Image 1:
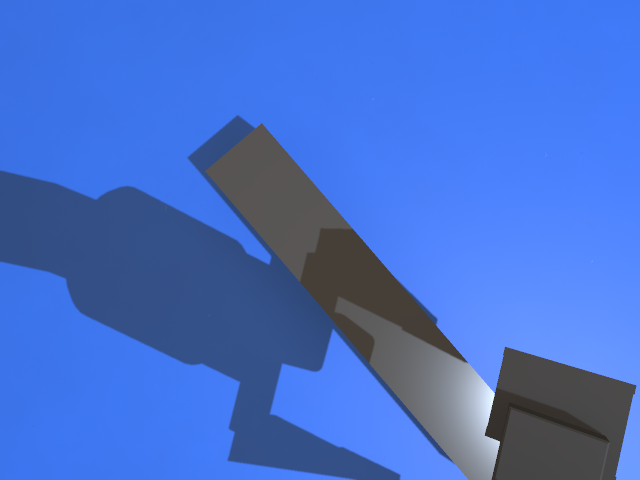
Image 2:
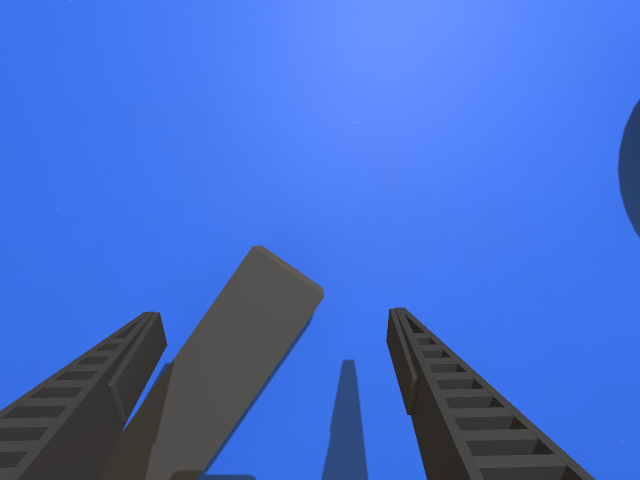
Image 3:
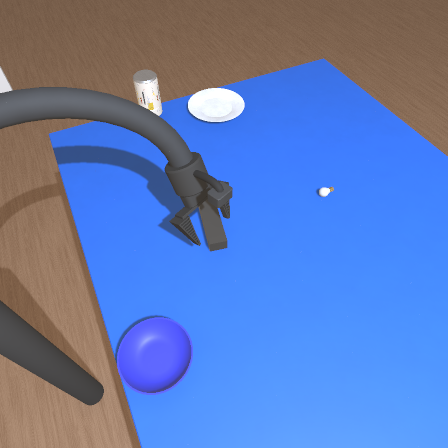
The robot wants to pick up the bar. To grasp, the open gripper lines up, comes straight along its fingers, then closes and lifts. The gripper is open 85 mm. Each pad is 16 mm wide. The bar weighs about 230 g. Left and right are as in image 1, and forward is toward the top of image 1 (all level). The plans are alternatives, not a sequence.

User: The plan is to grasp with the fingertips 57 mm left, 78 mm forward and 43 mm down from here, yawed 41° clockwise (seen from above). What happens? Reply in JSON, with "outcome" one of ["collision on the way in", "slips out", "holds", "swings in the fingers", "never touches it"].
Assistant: {"outcome": "holds"}

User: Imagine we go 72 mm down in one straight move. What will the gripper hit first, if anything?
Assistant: The bar

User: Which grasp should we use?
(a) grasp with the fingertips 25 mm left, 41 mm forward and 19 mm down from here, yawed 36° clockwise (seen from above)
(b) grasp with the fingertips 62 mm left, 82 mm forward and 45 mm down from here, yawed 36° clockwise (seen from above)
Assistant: (b)

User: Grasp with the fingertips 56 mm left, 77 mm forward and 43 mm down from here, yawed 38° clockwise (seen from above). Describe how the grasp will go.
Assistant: It's held firmly, and lifts cleanly.

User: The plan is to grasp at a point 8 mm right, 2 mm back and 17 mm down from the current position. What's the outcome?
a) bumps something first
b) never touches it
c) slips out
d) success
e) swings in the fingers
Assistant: b

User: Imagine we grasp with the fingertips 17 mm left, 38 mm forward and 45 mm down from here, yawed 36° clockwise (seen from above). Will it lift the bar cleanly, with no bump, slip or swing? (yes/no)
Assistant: yes

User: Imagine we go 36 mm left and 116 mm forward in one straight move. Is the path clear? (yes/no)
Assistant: yes

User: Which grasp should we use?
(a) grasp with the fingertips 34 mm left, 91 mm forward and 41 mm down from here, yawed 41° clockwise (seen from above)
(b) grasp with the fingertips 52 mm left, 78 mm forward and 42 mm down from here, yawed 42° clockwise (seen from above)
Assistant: (b)

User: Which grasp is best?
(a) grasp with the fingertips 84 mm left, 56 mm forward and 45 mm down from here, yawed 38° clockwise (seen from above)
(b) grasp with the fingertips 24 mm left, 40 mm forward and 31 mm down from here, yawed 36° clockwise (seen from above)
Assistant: (b)

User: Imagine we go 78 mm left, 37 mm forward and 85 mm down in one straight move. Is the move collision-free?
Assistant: No
